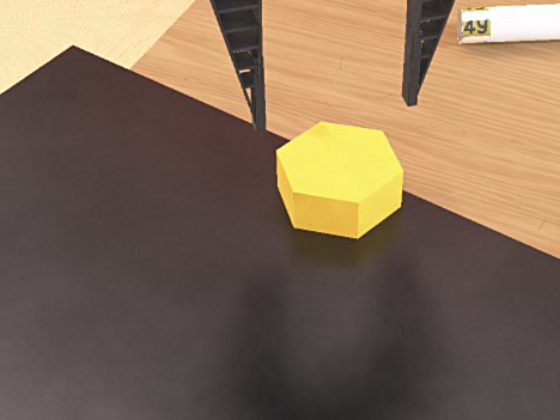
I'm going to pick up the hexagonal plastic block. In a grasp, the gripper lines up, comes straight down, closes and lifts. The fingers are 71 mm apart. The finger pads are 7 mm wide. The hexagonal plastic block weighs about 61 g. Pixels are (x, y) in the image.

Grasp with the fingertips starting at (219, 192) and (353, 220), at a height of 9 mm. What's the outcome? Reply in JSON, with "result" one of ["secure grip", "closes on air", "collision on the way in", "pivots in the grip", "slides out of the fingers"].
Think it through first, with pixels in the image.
Way in: a finger hits the hexagonal plastic block at (364, 200).
Answer: {"result": "collision on the way in"}
